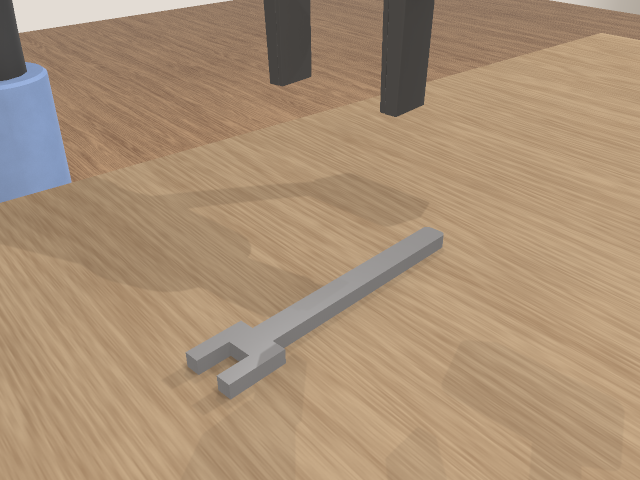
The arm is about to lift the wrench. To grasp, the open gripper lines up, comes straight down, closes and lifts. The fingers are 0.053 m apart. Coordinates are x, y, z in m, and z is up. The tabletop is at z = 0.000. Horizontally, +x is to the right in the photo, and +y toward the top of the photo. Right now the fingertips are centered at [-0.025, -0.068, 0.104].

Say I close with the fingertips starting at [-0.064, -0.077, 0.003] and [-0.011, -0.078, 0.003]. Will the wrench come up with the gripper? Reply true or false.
true
